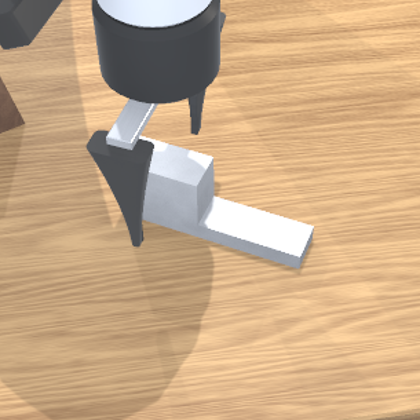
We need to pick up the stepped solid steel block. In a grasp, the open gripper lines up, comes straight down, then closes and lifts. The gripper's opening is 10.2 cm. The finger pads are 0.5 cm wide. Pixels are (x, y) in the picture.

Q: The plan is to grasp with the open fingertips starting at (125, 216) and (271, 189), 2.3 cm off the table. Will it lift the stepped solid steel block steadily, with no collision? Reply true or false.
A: false
